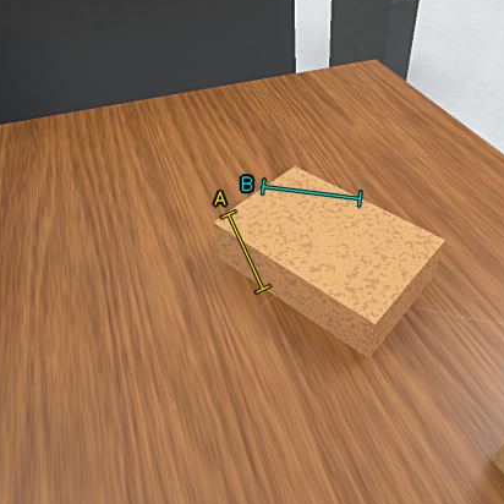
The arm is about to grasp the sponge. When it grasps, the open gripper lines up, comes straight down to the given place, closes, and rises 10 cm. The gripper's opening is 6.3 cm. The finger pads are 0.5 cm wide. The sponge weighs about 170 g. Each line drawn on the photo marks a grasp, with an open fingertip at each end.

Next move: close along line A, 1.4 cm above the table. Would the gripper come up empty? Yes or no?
Yes
